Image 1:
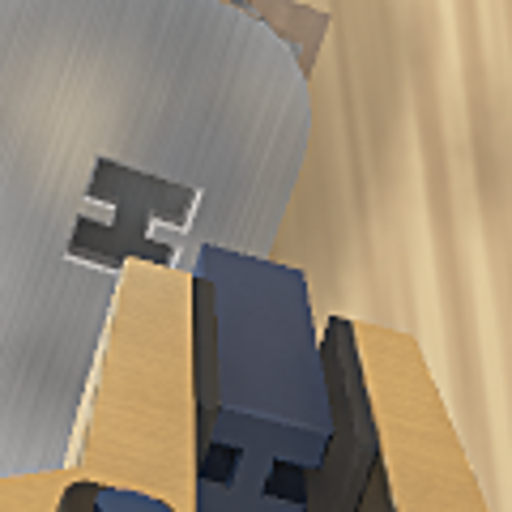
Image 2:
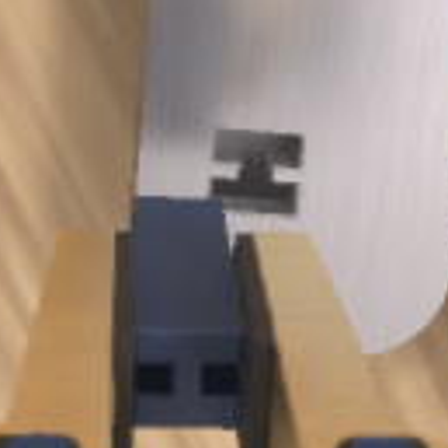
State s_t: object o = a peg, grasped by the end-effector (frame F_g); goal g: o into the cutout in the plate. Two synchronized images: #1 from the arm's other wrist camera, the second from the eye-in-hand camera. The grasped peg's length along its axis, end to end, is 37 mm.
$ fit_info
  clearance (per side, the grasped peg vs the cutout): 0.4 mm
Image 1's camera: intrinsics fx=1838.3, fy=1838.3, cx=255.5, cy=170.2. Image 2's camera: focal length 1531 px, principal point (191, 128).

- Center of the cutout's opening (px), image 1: (132, 223)
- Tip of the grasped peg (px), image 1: (237, 303)
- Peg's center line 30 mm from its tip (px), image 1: (248, 433)
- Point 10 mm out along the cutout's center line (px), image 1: (135, 247)
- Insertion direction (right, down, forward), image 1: [-0.10, -0.22, 0.97]
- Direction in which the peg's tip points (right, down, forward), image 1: [-0.04, -0.29, 0.96]
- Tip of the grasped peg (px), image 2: (176, 237)
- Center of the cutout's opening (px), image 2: (255, 174)
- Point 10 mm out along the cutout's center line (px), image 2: (258, 206)
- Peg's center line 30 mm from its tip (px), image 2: (185, 347)
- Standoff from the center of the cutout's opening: 20.0 mm
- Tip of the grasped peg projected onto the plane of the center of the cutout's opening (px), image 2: (177, 170)
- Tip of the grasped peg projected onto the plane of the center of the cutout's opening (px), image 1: (221, 249)
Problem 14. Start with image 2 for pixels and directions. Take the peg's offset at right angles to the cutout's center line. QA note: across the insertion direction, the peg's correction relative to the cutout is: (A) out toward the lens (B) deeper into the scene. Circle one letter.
B
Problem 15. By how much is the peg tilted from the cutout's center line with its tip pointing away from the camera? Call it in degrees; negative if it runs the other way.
+5
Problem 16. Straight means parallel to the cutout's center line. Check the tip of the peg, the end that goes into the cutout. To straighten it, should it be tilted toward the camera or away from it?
Toward the camera
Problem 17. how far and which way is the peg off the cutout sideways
10.0 mm left
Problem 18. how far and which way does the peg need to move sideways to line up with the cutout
10.0 mm right
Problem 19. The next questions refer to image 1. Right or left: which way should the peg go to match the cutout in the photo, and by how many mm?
Left, 9.5 mm
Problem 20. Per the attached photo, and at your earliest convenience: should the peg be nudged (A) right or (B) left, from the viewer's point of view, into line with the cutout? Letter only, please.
B
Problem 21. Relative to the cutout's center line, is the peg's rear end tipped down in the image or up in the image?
Down
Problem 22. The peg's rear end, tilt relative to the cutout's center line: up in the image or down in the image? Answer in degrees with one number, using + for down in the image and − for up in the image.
+4
